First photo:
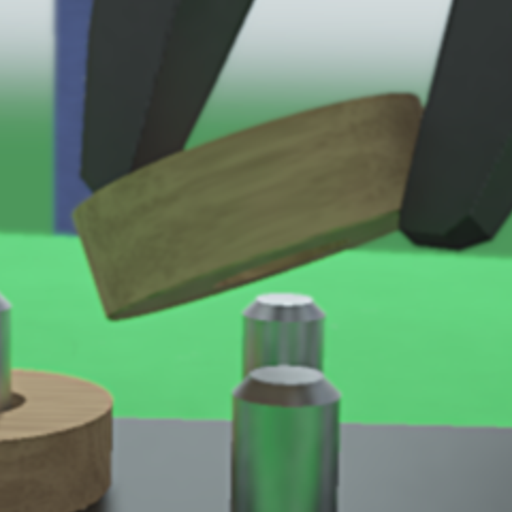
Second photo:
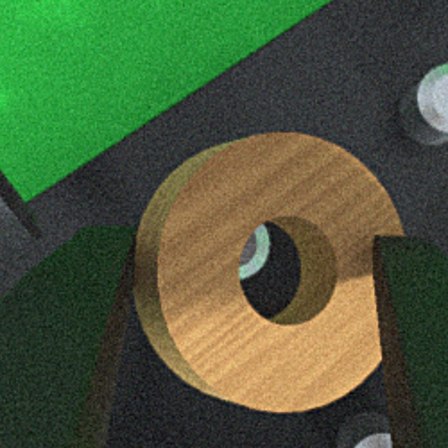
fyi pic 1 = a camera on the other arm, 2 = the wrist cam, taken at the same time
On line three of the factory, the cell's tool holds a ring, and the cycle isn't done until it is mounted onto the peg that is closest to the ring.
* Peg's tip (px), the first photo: (287, 374)
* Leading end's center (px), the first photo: (282, 263)
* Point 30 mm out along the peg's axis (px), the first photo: (294, 80)
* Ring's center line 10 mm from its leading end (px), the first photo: (251, 174)
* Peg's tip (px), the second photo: (233, 244)
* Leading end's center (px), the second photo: (255, 269)
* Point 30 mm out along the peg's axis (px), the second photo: (229, 244)
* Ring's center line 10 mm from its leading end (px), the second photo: (284, 270)
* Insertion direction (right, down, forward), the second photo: [0.02, 0.09, 1.00]
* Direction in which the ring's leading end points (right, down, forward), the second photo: [-0.39, 0.10, 0.92]
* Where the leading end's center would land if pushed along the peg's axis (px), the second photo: (255, 268)
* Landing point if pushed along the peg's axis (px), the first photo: (279, 363)

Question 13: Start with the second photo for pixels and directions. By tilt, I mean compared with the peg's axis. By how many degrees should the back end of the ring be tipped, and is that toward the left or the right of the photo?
24°, toward the left.

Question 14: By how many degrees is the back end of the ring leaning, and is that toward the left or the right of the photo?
24°, toward the right.

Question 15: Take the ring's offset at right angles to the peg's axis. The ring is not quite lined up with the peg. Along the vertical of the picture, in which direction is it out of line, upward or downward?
Downward

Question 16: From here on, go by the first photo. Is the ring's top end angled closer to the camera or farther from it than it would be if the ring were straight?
It's angled farther from the camera.

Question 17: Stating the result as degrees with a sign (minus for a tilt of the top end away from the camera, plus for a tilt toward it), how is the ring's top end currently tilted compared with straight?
-13°

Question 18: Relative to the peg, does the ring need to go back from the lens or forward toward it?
Forward toward the lens, 5 mm.

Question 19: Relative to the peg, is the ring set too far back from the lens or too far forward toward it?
Too far back from the lens, 5 mm.
